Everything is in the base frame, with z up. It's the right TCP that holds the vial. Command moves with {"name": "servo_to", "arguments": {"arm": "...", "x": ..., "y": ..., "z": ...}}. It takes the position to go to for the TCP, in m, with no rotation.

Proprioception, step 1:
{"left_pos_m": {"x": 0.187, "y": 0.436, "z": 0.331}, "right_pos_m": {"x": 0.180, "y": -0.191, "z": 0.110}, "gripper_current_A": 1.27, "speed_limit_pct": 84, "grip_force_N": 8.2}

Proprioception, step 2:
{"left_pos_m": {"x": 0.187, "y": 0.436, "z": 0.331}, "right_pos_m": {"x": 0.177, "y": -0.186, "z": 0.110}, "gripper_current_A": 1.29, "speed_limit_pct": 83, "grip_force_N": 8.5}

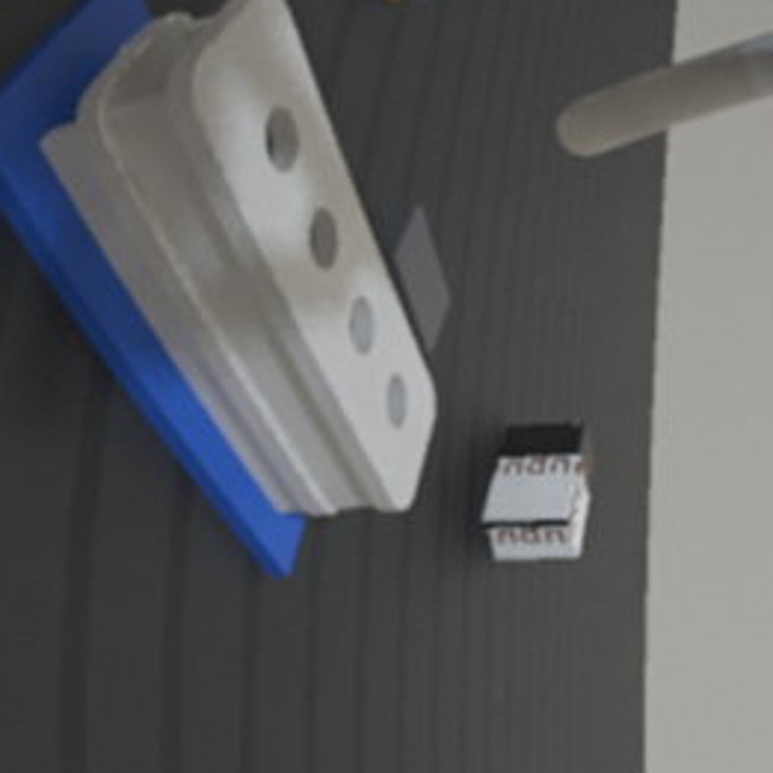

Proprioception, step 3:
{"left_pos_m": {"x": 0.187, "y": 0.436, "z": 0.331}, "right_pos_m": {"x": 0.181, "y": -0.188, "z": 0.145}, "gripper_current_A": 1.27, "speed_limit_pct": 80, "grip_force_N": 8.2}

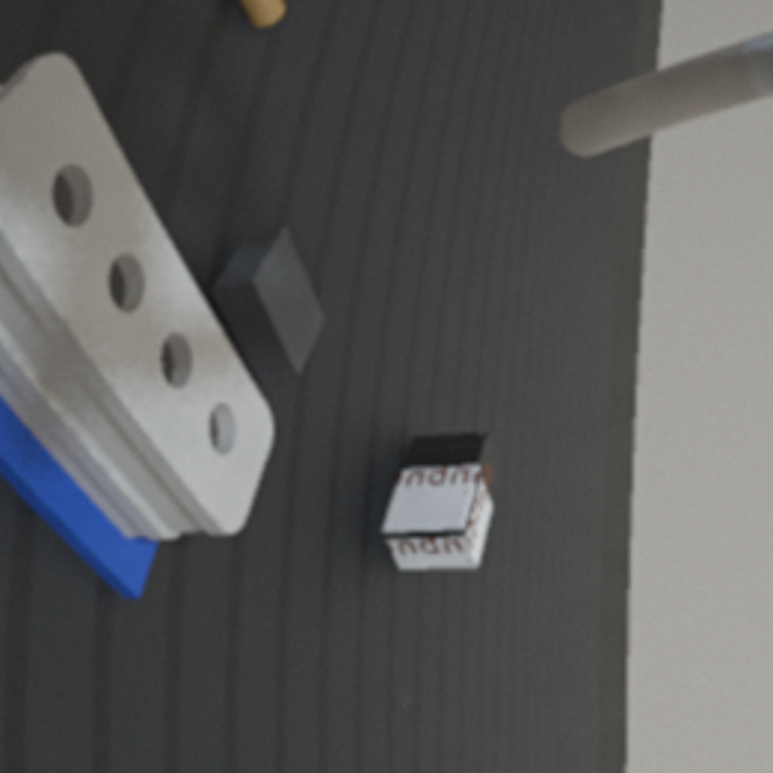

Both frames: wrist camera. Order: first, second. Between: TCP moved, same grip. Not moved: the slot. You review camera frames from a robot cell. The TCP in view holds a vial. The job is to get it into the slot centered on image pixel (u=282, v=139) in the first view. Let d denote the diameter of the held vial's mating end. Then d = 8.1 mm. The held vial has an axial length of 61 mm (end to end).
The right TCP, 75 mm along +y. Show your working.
Now at {"x": 0.181, "y": -0.188, "z": 0.145}
Move by {"x": 0.000, "y": 0.075, "z": 0.000}
x: 0.181 + 0.000 = 0.181
y: -0.188 + 0.075 = -0.113
z: 0.145 + 0.000 = 0.145
Answer: {"name": "servo_to", "arguments": {"arm": "right", "x": 0.181, "y": -0.113, "z": 0.145}}

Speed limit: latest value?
80%
